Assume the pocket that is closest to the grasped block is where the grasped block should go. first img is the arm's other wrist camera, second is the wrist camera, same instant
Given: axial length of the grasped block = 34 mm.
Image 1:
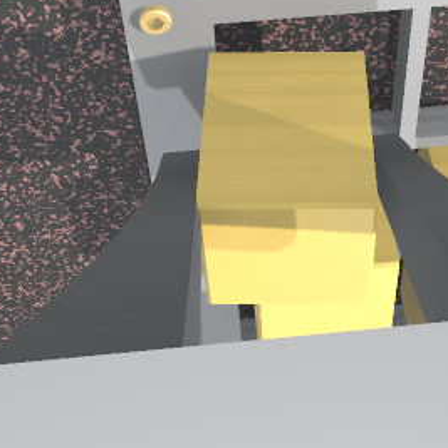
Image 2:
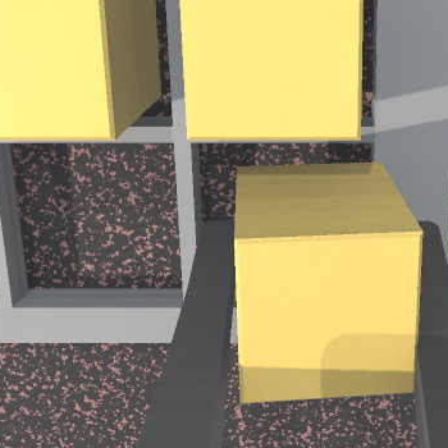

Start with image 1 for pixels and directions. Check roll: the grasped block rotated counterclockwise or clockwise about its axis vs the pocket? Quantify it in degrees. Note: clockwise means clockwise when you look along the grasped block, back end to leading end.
0°
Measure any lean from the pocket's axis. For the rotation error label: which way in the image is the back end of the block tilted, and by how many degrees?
Left, 6°
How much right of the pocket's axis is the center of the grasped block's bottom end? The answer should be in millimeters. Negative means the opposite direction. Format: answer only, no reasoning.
-5
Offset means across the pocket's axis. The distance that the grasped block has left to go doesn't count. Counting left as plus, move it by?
-5 mm
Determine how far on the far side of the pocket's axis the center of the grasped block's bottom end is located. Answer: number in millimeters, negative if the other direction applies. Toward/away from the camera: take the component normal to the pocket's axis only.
0
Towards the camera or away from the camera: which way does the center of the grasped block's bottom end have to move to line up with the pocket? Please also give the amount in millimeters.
0 mm
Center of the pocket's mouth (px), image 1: (313, 86)
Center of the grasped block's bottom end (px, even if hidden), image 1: (287, 102)
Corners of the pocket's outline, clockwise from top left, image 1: (213, 24), (413, 8), (399, 139), (224, 154)
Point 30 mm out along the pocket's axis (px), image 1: (336, 219)
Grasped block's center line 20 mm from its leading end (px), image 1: (287, 189)
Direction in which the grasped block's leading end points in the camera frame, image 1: [0.01, -0.67, 0.75]
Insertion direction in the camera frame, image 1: [-0.09, -0.67, 0.74]
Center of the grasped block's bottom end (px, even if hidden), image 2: (309, 229)
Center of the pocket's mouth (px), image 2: (283, 228)
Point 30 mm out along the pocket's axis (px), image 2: (274, 304)
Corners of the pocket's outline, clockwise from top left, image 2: (190, 142), (374, 142), (370, 307), (199, 307)
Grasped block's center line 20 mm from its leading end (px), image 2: (320, 278)
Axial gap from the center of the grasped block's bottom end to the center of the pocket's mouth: 3 mm
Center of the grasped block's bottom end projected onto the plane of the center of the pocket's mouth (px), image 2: (309, 224)
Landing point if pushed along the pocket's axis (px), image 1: (285, 91)
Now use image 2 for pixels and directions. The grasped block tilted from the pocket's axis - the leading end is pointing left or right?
Left
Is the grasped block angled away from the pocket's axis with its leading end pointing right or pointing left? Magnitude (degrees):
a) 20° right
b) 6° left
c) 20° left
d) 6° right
b
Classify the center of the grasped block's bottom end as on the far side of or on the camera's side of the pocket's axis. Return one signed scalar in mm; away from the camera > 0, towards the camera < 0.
-1
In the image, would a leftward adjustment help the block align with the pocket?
Yes
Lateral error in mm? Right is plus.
5 mm
